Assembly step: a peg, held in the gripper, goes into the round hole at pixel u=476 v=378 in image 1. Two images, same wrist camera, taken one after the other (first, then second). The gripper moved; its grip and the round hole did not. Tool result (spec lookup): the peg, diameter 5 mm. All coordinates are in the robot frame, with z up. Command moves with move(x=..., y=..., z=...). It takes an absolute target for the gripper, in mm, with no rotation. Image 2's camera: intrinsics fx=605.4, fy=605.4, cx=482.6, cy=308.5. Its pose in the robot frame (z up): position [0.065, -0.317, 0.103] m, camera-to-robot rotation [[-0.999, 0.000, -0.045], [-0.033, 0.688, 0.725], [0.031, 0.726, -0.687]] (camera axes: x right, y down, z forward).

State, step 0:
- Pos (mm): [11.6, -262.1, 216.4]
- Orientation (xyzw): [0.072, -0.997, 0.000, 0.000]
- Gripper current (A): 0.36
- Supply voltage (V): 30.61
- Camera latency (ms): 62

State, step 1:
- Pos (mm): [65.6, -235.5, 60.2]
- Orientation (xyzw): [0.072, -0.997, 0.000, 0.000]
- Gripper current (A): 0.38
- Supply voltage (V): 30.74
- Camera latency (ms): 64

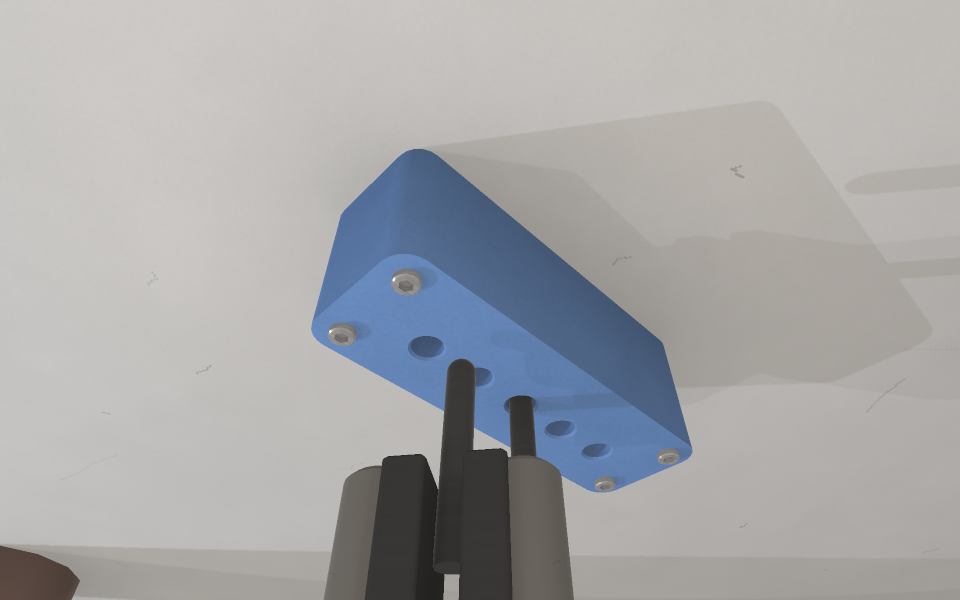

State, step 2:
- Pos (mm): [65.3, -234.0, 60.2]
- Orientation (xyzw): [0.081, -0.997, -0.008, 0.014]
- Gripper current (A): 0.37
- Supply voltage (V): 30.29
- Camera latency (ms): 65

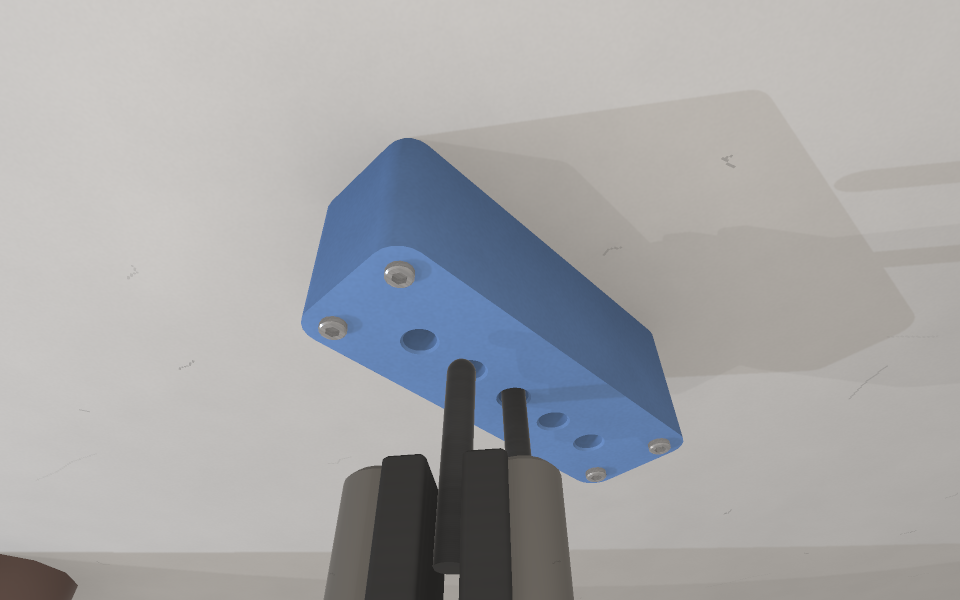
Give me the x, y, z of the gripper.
[65.3, -234.0, 60.2]
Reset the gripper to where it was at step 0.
move(x=11.6, y=-262.1, z=216.4)
